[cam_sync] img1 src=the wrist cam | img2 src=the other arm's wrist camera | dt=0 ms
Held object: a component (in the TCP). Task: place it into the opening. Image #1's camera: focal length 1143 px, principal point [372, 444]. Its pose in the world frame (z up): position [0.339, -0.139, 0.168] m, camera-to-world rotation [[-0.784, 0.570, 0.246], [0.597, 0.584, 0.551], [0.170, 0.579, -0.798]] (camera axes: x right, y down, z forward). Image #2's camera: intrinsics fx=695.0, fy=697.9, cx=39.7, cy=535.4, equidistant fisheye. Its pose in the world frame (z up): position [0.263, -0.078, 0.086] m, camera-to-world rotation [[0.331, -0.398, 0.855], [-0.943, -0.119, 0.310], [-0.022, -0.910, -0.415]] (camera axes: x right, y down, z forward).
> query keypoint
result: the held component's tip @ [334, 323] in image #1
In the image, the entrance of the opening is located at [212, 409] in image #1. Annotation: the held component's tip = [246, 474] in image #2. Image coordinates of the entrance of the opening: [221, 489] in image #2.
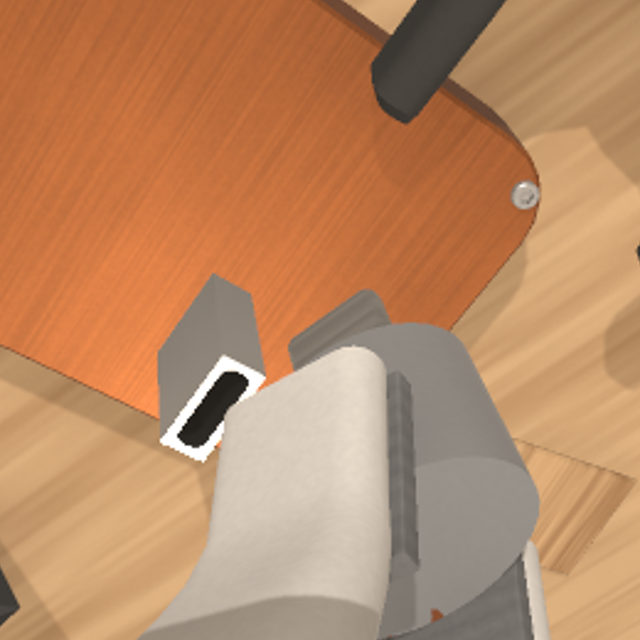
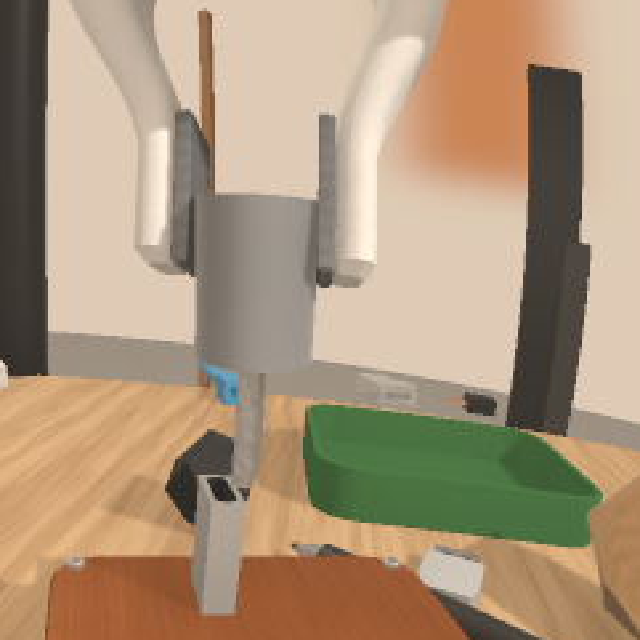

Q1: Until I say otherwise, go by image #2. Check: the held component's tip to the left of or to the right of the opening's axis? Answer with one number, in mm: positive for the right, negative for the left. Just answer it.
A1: 4.2

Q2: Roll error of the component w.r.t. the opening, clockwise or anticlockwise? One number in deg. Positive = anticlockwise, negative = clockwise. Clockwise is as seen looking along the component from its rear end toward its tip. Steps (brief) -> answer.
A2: Across its tip, its midline runs from [235, 473] to [256, 476]
Matched to the opening, that would run from [236, 474] to [255, 474]
So it's rolled about 19° clockwise
Final answer: -19

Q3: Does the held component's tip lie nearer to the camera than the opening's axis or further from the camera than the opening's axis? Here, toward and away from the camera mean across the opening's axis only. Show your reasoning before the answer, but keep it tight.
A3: Image #2: tip at [246, 474], opening at [221, 489]
Image #1: tip at [334, 323], opening at [212, 409]
Let g be the gap along the axis, d the offset away from image #2's camera, and s the offset to the right in image #2
s ≈ 4.2 mm
In image #2 it looks 2.6 mm out along the axis: 0.94 g + 0.35 d - 0.01 s = 2.6
In image #1 it looks 15.4 mm across the axis (right is positive): -0.77 d - 0.64 s = 15.4
Solving: g = 11.6 mm, d = -23.5 mm
Final answer: nearer

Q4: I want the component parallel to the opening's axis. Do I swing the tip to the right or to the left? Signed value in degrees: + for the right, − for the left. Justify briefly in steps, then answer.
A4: Tip at [246, 474]
30 mm back along its center line: [256, 283]
If it were straight, that would be at [257, 283]
The difference has a component of 1.7 px to the left
At about 6.72 px/mm, that's 1.7 / 6.72 = 0.3 mm
Its rear end leans asin(0.3 / 30) = 1° that way, so its tip points to the right
Final answer: -1
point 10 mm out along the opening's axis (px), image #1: [217, 453]
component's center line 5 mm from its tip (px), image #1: [341, 344]
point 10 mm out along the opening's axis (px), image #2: [224, 440]
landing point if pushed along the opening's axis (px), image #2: [239, 540]
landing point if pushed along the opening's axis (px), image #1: [321, 279]

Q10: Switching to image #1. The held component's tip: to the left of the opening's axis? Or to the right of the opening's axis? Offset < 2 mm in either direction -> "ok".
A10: right

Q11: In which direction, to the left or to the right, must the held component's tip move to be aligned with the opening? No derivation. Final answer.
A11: left

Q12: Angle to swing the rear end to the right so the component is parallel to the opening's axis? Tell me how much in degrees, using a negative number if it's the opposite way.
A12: -1

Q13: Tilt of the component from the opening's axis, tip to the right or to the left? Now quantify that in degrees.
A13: 1 deg left
